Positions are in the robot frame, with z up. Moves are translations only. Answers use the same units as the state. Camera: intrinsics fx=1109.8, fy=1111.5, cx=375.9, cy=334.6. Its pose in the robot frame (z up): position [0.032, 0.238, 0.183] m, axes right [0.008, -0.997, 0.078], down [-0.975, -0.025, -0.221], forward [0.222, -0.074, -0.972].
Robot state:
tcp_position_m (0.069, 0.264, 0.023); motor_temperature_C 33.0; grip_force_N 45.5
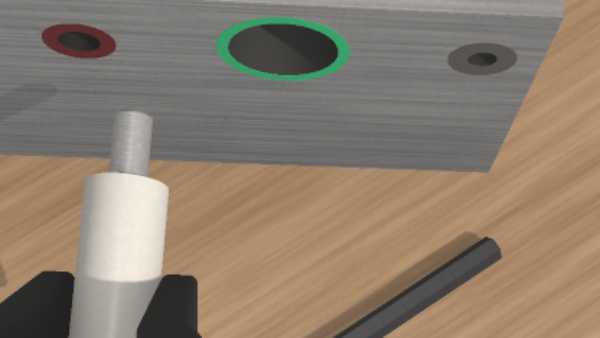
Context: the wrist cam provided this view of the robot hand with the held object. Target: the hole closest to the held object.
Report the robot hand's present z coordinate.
0.023

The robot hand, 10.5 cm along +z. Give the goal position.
(0.069, 0.264, 0.128)
